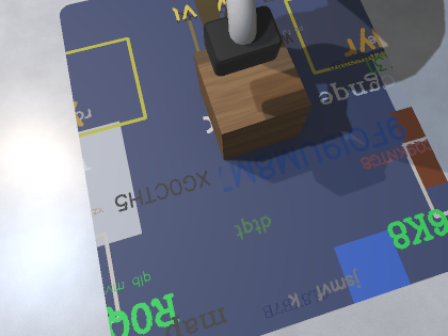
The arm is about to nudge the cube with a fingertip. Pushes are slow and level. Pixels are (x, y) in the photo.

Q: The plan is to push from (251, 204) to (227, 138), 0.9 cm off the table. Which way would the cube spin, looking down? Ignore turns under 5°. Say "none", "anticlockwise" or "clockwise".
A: clockwise
